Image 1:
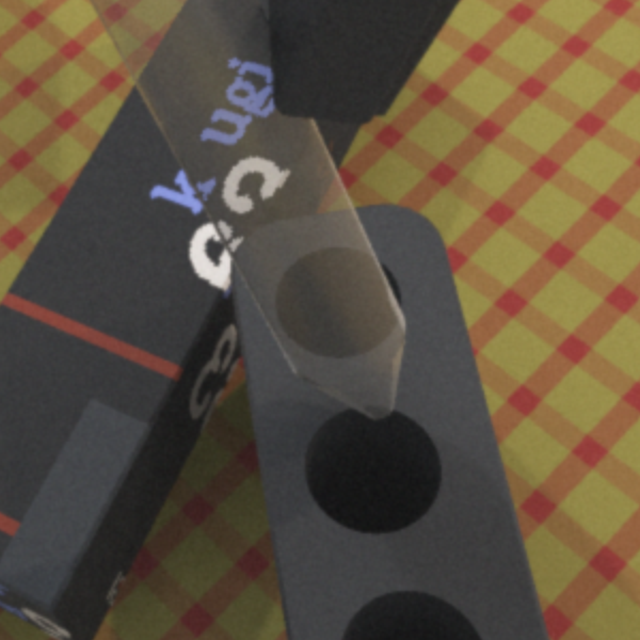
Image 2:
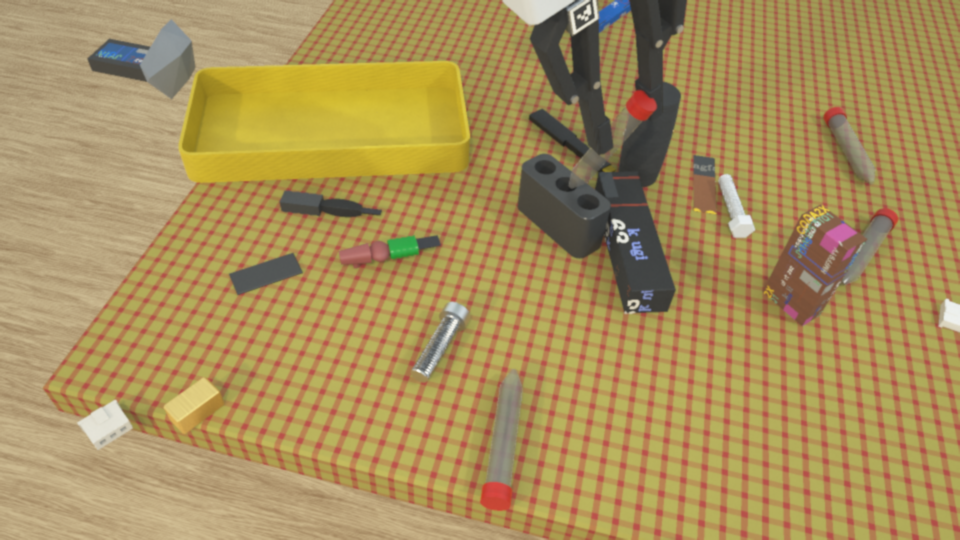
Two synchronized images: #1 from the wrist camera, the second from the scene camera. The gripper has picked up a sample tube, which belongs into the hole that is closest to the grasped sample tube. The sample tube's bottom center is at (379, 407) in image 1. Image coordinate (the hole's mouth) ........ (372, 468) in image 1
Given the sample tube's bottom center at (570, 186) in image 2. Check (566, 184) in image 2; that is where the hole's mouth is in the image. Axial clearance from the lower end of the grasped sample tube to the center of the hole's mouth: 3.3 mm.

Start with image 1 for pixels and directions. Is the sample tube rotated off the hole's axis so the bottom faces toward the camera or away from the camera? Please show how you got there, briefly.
Bottom at (379, 407)
50 mm back along its center line: (216, 82)
If it were straight, that would be at (377, 179)
The difference has a component of 126.7 px away from the camera
At about 9.22 px/mm, that's 126.7 / 9.22 = 13.7 mm
Its top leans asin(13.7 / 50) = 16° that way, so its bottom points toward the camera
Answer: Toward
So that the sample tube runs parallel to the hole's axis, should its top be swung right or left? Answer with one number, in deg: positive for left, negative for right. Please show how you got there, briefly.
Bottom at (379, 407)
50 mm back along its center line: (216, 82)
If it were straight, that would be at (377, 179)
The difference has a component of 166.7 px left
At about 11.27 px/mm, that's 166.7 / 11.27 = 14.8 mm
Its top leans asin(14.8 / 50) = 17° that way, so its bottom points right
Answer: -17
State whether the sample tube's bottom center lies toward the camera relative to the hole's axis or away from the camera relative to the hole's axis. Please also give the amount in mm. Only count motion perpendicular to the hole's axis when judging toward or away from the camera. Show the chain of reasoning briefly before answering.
Image 1: bottom at (379, 407), hole at (372, 468)
Image 2: bottom at (570, 186), hole at (566, 184)
Let g be the gap along the axis, d the offset away from image 1's camera, and s the offset to the right in image 1
s ≈ 0.9 mm
In image 1 it looks 7.0 mm out along the axis: 0.34 g + 0.94 d - 0.01 s = 7.0
In image 2 it looks -1.1 mm out along the axis: 0.75 g - 0.51 d - 0.41 s = -1.1
Solving: g = 3.3 mm, d = 6.3 mm
Answer: Away, 6.3 mm
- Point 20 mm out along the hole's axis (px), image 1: (371, 401)
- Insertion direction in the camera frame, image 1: [0.20, 0.52, 0.83]
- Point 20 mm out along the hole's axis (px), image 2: (570, 162)
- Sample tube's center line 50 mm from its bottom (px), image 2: (611, 139)
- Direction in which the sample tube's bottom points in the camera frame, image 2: [-0.43, 0.51, 0.75]
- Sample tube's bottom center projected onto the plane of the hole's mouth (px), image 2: (570, 190)
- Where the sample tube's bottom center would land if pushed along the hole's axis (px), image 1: (379, 417)
